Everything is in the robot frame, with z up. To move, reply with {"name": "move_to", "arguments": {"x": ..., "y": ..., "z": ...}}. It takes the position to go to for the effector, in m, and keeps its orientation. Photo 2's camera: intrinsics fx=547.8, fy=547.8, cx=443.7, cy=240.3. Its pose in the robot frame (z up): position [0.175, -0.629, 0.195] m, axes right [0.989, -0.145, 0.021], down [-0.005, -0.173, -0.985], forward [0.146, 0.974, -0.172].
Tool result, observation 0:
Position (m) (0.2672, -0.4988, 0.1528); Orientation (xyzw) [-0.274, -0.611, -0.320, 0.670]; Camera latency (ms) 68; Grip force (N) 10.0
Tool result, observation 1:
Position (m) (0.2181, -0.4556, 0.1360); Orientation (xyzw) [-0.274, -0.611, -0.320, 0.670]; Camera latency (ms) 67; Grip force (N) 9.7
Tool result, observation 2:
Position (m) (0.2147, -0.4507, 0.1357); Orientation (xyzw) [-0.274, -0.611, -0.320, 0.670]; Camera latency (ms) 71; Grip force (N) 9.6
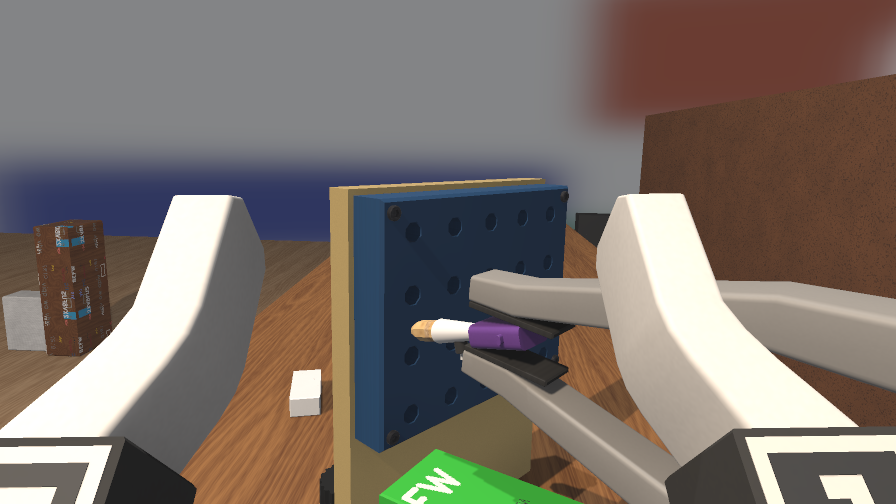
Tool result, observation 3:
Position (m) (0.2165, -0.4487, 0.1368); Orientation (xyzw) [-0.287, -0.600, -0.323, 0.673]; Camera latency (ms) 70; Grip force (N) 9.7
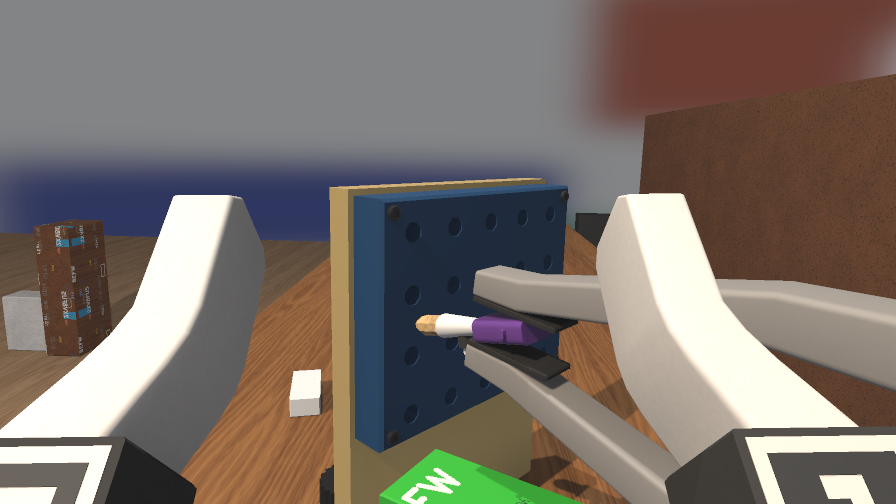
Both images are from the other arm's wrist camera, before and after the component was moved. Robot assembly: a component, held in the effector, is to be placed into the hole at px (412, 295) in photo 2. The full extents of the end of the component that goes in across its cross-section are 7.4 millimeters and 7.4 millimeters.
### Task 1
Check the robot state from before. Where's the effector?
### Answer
(0.2165, -0.4487, 0.1368)
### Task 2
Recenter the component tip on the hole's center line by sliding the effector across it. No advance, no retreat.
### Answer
{"name": "move_to", "arguments": {"x": 0.2176, "y": -0.4478, "z": 0.1473}}
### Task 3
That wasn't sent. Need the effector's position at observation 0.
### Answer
(0.2672, -0.4988, 0.1528)
